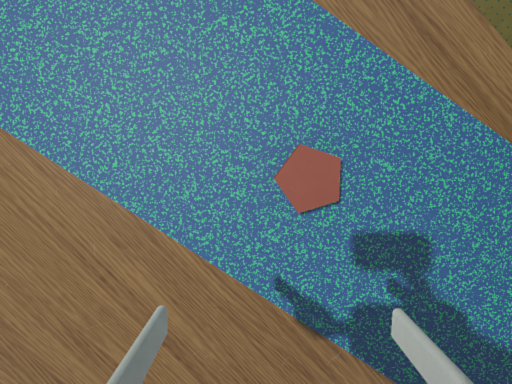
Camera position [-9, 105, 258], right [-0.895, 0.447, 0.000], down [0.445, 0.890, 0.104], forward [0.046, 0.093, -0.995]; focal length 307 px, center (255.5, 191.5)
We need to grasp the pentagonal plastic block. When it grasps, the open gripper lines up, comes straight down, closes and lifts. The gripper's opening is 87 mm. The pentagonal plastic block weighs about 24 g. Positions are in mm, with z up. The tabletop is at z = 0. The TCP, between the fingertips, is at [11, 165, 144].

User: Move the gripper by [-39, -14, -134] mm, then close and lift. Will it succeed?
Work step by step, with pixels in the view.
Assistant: Open fingertips: [248, 199] and [355, 200]
Their height above the table: 9 mm
Way in: clear.
The fingers overlap it by 4 mm from their tips.
Width at the pads: 40 mm
Once gripped, the pads press on it about 20° from head-on.
Weight: about 24 g
Center of mass: [309, 178], 17 mm horizontally from the middle of where it's gripped
The pads can hold that.
Answer: Yes

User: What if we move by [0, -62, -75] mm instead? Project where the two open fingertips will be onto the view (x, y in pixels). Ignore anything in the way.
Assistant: [154, 170] and [296, 171]

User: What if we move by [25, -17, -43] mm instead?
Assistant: [135, 269] and [299, 271]

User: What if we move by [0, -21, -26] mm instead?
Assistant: [162, 253] and [348, 255]

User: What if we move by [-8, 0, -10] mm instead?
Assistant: [191, 298] and [397, 301]

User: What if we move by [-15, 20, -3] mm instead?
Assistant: [227, 341] and [442, 343]

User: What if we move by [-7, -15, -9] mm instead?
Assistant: [171, 270] and [381, 273]
